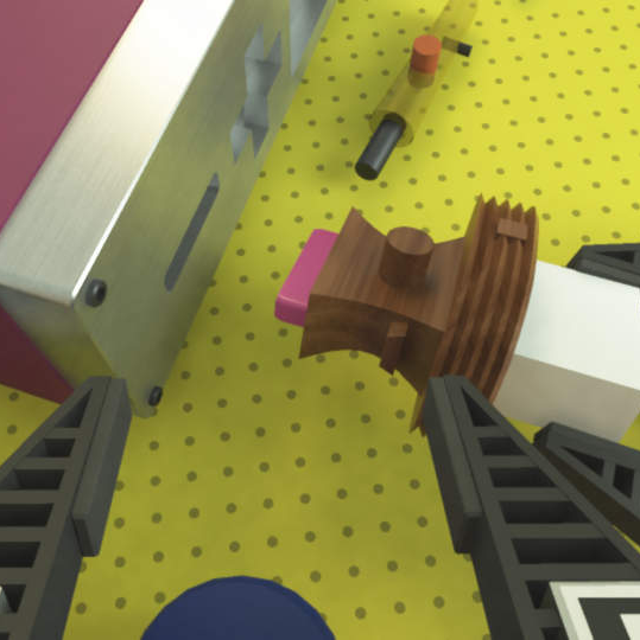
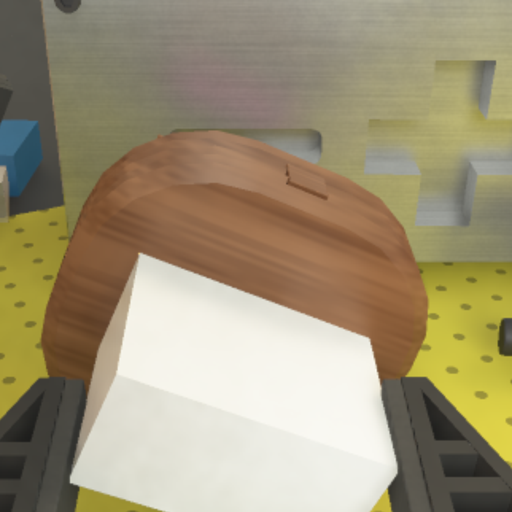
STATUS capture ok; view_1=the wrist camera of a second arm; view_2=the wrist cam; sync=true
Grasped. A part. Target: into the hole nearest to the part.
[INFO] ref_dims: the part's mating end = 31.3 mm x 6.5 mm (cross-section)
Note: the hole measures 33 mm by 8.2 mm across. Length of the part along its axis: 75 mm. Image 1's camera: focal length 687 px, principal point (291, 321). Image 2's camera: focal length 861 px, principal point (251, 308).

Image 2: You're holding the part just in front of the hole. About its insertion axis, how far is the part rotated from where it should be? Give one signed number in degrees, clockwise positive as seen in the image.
+23°
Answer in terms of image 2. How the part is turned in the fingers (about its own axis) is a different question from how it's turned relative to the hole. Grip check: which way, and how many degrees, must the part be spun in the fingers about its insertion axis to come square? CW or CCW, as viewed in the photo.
CCW 23°
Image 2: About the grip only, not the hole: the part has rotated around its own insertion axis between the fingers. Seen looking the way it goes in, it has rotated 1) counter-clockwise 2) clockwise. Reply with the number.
2
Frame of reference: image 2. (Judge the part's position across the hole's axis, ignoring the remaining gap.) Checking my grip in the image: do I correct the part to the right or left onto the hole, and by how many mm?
Right, 2.5 mm
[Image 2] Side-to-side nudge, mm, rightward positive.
2.5 mm
